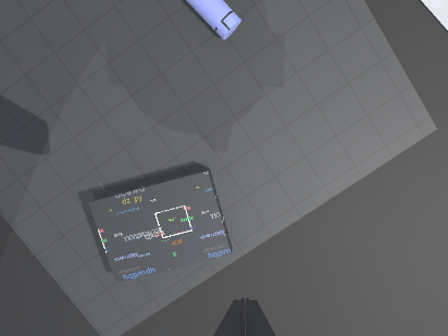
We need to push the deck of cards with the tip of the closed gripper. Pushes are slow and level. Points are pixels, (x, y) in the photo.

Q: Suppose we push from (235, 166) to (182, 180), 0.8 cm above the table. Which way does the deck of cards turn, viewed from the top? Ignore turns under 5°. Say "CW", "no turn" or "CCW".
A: CCW
